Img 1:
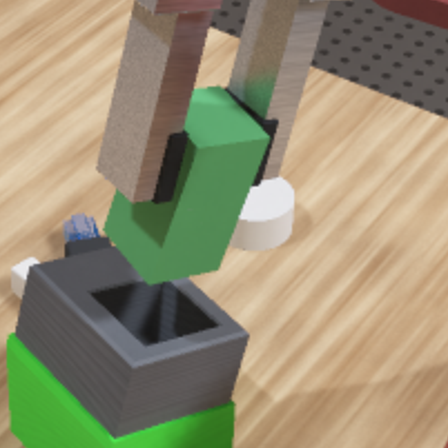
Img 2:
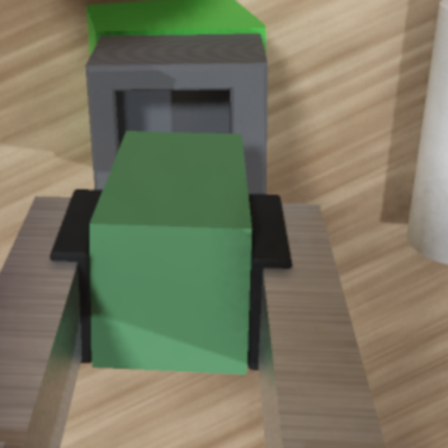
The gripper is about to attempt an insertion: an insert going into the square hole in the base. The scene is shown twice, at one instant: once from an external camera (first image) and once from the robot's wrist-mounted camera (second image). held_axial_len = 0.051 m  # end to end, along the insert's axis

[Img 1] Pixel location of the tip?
(160, 250)

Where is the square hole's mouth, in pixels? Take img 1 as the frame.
(155, 308)

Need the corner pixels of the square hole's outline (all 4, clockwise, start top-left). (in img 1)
(90, 291), (164, 273), (219, 324), (145, 345)

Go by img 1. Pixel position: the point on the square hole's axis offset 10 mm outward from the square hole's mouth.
(162, 282)

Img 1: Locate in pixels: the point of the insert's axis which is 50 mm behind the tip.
(208, 118)

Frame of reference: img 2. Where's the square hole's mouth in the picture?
(174, 144)

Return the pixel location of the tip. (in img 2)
(183, 187)

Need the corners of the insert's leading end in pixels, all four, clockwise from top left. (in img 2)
(126, 131), (241, 134), (238, 241), (126, 238)

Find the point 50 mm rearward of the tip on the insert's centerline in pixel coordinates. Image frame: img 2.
(169, 297)

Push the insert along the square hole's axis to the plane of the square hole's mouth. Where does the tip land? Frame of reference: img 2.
(186, 147)

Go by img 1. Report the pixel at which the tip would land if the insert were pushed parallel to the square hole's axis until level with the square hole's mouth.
(145, 308)

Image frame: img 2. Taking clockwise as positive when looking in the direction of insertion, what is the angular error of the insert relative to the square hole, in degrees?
2°

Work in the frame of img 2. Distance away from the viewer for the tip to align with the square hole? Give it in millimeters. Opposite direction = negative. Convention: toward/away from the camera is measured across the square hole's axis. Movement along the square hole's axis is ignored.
-0.6

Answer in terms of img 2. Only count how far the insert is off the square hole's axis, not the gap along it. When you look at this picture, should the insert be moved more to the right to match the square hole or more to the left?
left

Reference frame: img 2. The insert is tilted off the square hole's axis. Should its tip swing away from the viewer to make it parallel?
No

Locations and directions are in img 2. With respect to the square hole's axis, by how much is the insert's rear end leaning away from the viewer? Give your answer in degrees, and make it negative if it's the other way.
-6
